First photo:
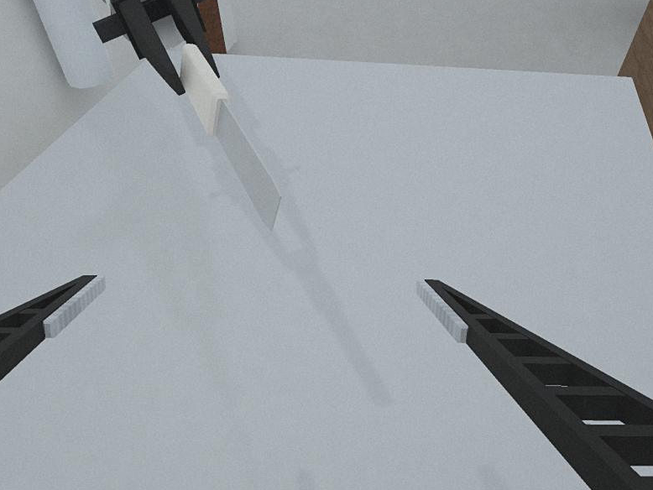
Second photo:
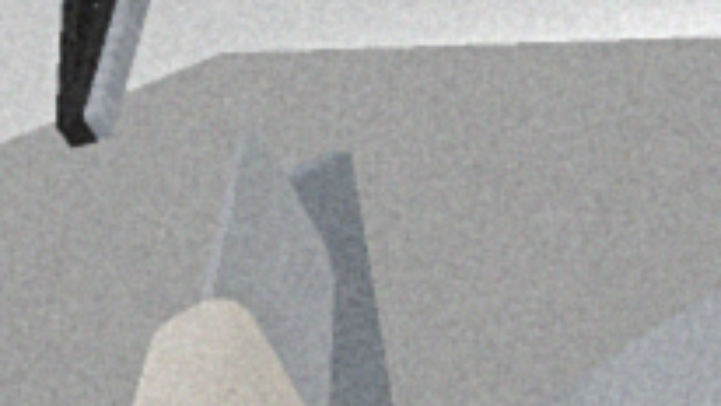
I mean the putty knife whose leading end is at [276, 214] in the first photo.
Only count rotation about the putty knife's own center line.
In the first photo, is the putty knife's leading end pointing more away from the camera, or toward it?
Toward
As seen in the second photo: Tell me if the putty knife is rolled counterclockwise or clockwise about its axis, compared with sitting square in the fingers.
Counterclockwise
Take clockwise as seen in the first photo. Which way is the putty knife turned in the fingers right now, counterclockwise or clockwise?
Clockwise
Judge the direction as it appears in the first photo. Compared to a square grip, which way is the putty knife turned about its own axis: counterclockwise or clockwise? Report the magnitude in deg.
Clockwise, 29°
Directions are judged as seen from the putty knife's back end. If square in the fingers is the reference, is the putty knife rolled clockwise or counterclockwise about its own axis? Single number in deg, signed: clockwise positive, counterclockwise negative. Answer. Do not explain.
-29
